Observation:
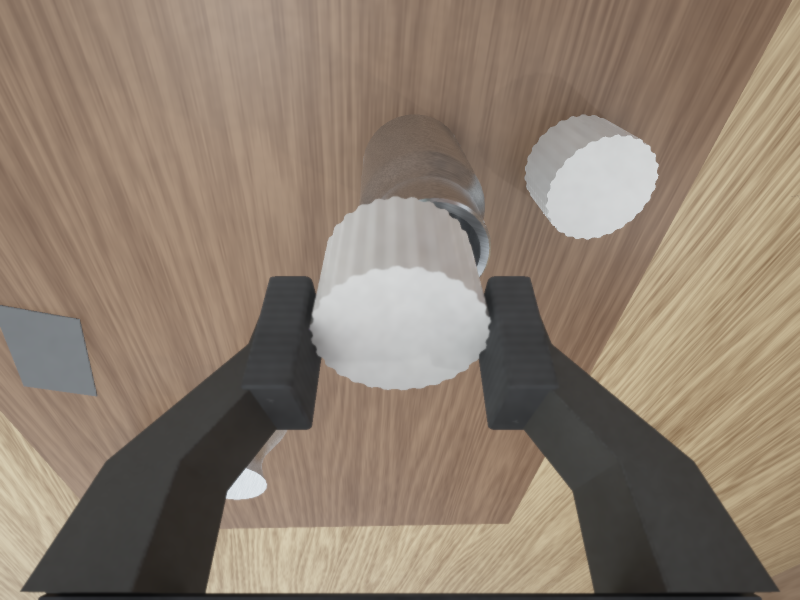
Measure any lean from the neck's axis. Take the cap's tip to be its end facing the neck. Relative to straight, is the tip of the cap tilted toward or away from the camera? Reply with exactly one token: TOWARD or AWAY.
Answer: TOWARD

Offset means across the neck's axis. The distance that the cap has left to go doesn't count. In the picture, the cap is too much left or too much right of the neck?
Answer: Too much left

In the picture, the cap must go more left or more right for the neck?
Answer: More right

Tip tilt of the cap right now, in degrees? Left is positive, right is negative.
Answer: -2°

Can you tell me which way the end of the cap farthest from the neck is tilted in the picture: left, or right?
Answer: Left
